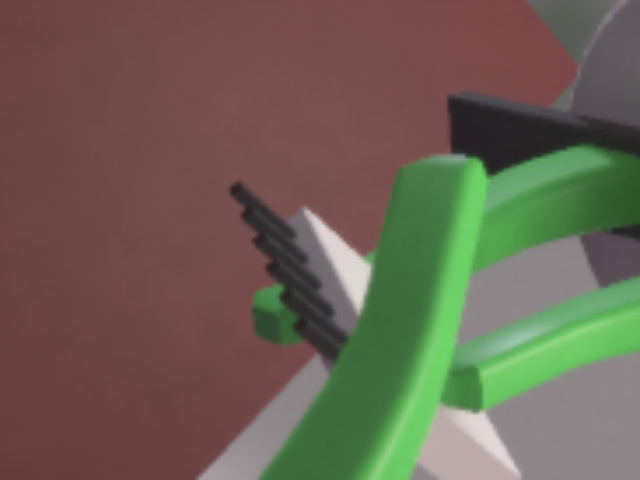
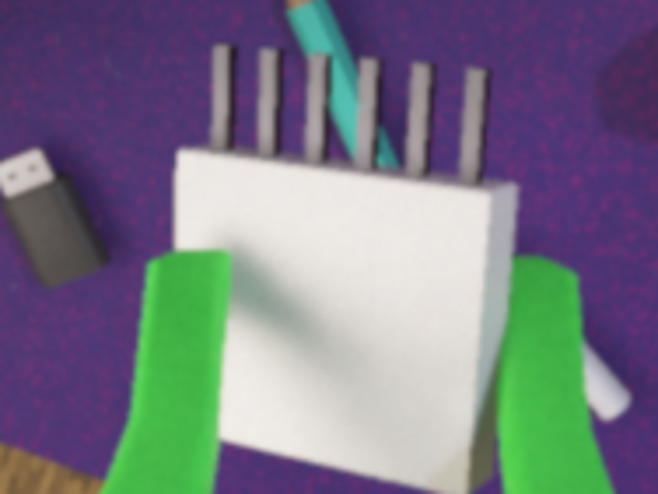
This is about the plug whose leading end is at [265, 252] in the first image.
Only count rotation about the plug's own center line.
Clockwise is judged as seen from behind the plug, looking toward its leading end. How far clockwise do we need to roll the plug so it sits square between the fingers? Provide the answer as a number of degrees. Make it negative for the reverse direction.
29
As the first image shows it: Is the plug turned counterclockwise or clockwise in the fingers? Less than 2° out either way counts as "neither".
clockwise
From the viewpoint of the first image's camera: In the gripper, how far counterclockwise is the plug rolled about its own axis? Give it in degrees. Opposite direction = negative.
-29
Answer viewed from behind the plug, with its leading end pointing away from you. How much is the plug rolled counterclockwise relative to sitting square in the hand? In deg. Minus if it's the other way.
29
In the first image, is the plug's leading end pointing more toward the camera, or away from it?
toward
